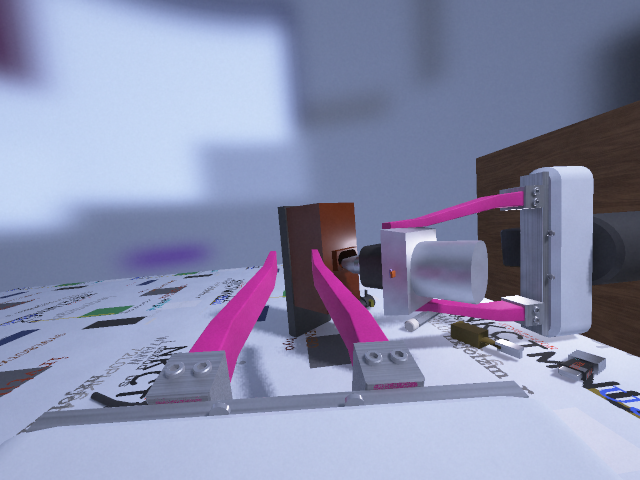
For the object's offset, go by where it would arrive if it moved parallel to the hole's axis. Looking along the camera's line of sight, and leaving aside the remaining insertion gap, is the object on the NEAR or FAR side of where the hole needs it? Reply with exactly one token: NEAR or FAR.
NEAR
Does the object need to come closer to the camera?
No.
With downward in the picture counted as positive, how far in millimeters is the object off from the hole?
+4 mm
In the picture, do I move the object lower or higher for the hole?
Move it higher in the picture.
